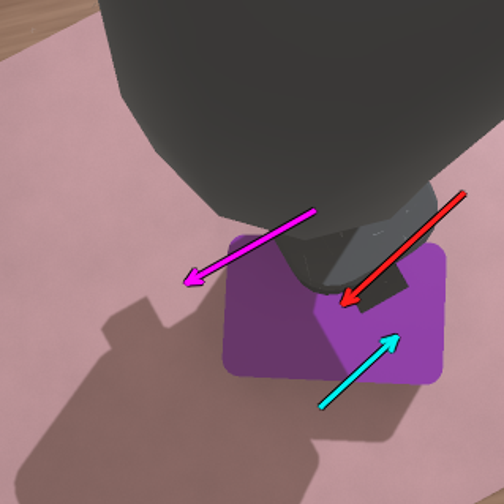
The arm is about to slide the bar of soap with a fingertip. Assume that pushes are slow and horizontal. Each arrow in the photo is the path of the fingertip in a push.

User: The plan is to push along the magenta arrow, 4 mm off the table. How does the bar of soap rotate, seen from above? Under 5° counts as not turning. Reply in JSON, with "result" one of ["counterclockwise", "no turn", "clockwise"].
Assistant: {"result": "counterclockwise"}
